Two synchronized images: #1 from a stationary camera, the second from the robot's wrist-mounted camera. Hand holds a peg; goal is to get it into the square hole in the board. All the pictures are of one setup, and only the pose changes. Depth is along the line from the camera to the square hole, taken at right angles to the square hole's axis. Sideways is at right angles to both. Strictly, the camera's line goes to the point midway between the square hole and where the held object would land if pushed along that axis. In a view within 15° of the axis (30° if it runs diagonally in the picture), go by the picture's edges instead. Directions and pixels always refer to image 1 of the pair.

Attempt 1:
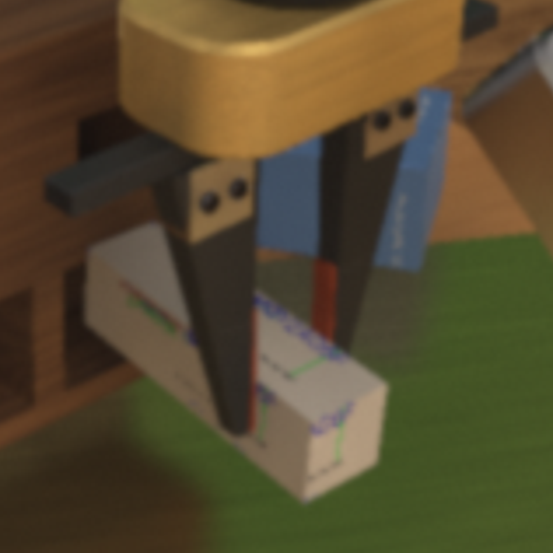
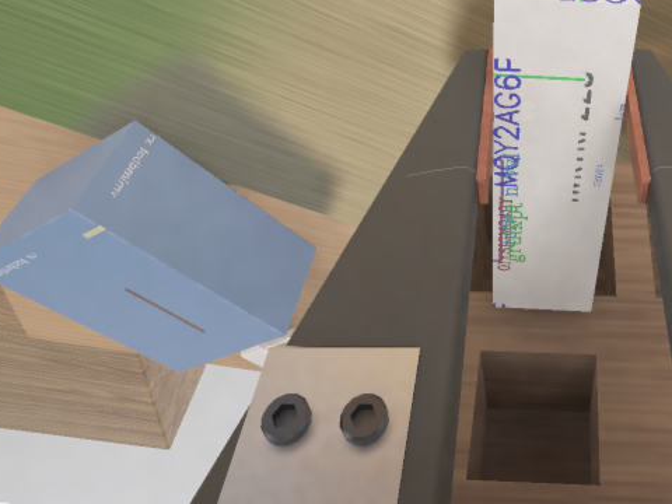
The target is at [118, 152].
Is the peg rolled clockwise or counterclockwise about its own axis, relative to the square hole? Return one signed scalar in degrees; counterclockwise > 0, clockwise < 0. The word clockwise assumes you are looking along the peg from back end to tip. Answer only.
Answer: +1
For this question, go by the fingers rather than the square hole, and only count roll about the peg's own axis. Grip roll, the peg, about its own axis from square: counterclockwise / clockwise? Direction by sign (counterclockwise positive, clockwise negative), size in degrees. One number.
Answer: -1
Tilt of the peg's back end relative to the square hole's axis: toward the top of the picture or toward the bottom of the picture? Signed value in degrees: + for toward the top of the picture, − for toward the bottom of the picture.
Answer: -5
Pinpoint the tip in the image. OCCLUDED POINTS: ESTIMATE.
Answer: [122, 271]
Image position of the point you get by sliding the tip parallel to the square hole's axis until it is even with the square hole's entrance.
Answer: [117, 268]

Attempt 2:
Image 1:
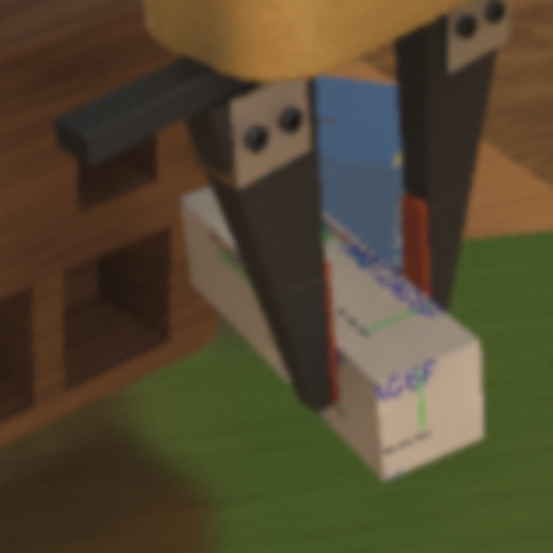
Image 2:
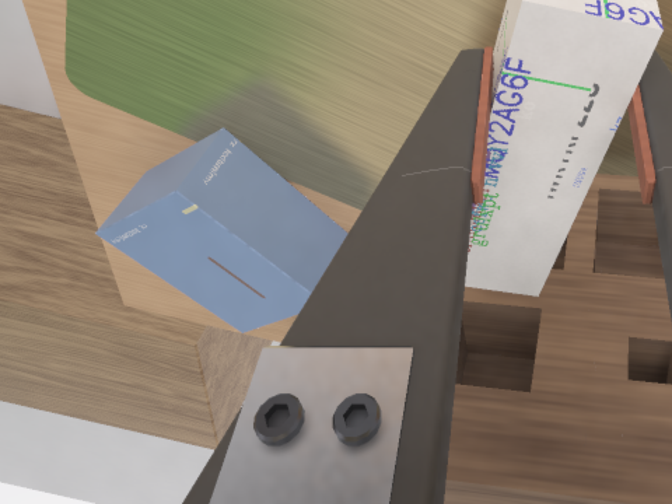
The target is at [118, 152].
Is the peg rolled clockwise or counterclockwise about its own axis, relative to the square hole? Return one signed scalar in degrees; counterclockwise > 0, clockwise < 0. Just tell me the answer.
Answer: +7
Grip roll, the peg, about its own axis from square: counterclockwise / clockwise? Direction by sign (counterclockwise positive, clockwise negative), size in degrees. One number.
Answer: 0
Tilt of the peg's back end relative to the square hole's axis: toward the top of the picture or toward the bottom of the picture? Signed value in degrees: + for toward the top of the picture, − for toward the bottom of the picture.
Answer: -9
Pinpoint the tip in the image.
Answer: [230, 224]
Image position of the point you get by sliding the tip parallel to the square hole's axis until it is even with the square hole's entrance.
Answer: [106, 156]

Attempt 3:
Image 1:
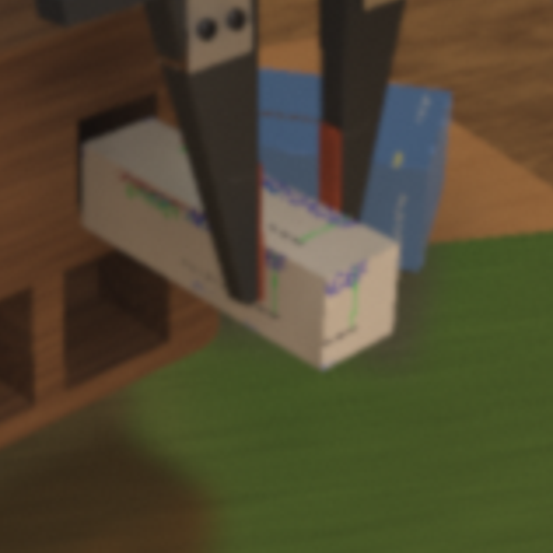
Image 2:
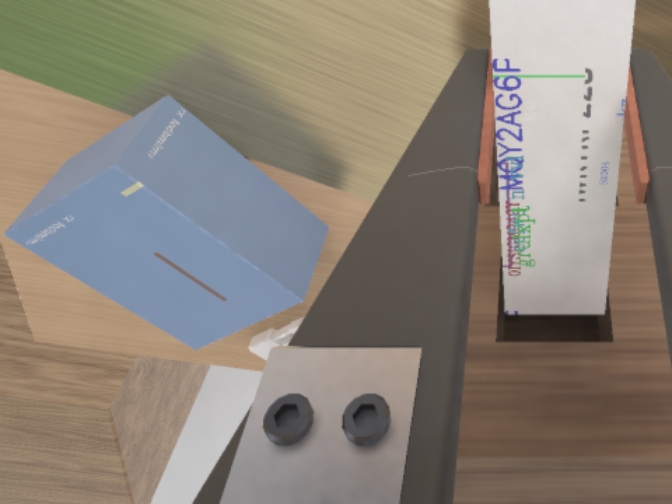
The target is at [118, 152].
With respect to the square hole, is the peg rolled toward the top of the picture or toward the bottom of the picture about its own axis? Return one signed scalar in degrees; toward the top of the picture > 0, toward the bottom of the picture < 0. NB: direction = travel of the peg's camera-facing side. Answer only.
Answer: 0
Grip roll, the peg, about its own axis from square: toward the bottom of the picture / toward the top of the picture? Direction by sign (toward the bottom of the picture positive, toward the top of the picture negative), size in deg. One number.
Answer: 0
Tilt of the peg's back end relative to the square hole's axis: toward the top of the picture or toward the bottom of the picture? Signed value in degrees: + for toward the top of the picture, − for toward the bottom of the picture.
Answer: 0
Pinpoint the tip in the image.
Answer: [117, 171]
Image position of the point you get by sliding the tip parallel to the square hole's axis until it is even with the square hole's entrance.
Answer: [117, 171]

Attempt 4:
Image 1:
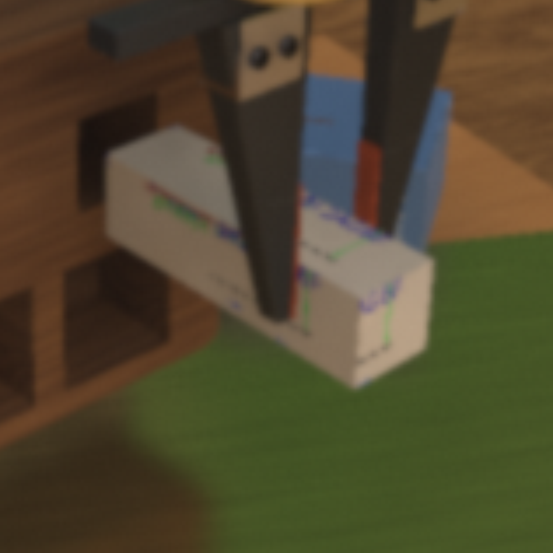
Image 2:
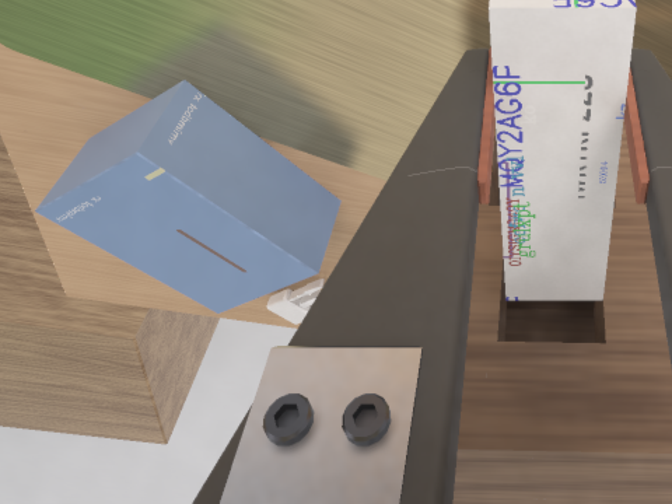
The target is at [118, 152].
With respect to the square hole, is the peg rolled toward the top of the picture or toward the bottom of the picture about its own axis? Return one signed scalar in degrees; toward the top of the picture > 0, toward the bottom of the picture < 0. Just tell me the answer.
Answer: -1
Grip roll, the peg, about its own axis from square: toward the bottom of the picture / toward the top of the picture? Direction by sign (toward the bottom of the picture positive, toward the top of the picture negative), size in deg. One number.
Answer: 0
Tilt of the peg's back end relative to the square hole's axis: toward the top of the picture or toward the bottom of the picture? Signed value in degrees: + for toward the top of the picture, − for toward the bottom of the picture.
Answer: -1
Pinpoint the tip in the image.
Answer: [142, 180]
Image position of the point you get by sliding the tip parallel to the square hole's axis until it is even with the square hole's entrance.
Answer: [117, 166]

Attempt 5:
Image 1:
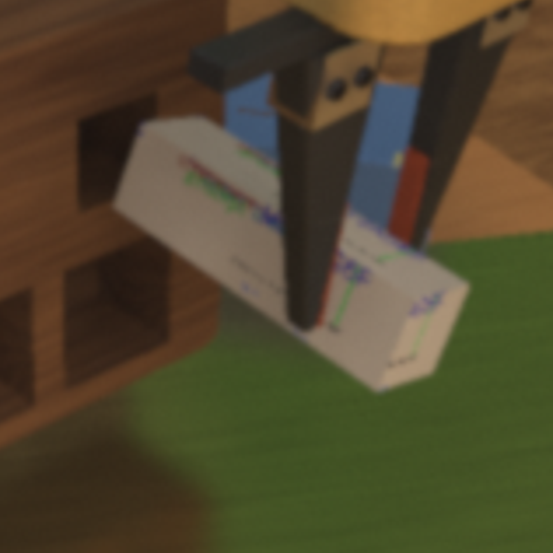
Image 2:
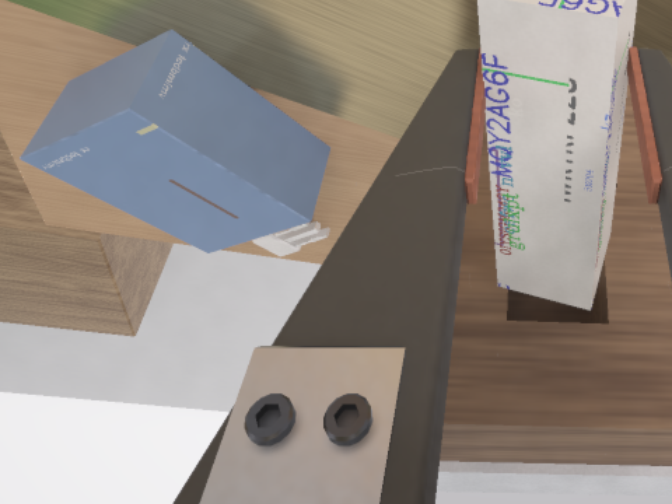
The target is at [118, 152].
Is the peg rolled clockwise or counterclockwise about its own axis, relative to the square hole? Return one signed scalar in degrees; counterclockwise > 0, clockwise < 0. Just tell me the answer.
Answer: -16
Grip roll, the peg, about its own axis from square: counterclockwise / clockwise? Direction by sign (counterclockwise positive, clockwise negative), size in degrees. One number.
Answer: -16
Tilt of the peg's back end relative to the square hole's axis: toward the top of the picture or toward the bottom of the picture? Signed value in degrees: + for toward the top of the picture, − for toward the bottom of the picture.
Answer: -4
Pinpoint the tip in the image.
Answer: [158, 161]
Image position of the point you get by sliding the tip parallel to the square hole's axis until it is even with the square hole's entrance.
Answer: [122, 142]
